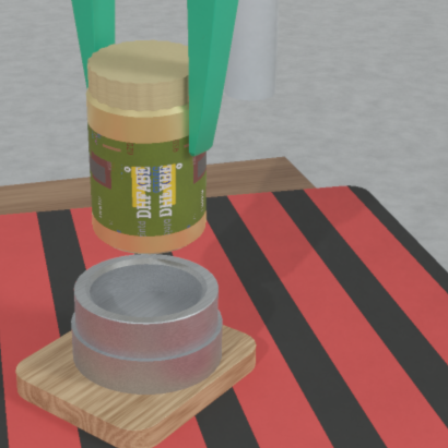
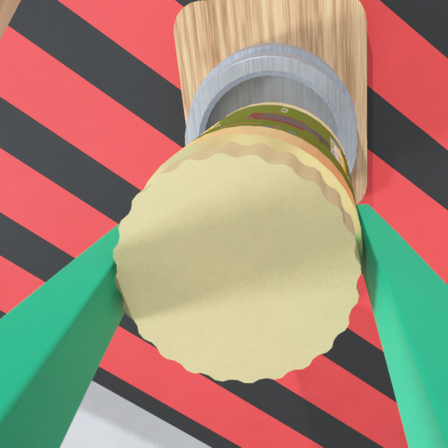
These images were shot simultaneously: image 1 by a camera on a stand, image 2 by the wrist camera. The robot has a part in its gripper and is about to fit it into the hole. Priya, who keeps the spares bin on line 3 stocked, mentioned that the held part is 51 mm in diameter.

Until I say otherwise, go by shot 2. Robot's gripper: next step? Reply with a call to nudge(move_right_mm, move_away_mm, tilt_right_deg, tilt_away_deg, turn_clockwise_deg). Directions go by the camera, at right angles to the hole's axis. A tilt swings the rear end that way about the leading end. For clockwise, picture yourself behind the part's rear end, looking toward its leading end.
nudge(-1.3, -3.7, 4, 4, 0)
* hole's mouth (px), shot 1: (146, 286)
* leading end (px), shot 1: (149, 226)
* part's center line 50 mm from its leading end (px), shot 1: (147, 126)
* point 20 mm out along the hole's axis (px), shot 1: (145, 247)
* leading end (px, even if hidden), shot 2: (272, 178)
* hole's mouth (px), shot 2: (271, 145)
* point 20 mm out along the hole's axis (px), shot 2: (270, 160)
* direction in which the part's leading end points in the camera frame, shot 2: [0.08, -0.31, 0.95]
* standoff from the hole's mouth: 28.8 mm
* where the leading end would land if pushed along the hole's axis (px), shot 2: (274, 155)
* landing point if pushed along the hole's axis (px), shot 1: (150, 282)
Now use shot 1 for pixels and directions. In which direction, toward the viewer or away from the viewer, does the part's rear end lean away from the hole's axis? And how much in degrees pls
toward, 5.9 deg
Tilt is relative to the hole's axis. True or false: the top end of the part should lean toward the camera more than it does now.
False
